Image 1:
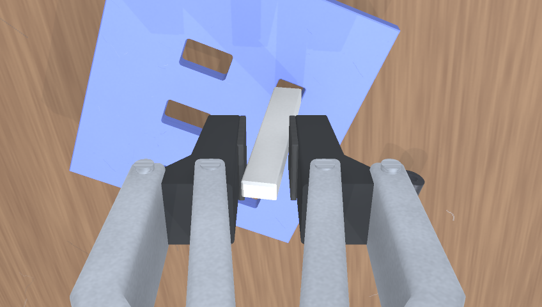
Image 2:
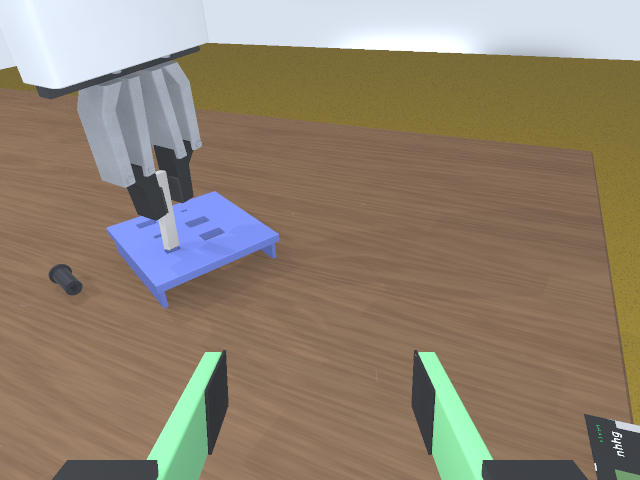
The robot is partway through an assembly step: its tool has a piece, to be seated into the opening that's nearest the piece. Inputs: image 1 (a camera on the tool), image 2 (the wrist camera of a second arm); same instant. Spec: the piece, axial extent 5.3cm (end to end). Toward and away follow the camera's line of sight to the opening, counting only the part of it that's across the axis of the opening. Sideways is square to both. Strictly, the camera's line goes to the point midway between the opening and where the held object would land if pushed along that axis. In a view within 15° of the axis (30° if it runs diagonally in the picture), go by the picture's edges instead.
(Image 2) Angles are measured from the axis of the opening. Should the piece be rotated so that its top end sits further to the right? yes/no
no
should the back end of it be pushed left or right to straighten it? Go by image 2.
left
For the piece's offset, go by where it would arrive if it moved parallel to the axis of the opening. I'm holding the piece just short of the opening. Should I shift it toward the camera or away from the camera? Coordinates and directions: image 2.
I should shift it toward the camera.
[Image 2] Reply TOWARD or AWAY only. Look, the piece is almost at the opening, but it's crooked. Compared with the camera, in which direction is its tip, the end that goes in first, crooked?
TOWARD
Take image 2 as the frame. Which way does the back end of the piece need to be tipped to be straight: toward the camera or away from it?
The back end needs to be tipped toward the camera.
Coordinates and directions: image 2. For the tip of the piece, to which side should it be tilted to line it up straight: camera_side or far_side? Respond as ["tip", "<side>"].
["tip", "far_side"]
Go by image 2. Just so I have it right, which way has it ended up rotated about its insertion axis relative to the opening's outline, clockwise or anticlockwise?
Anticlockwise
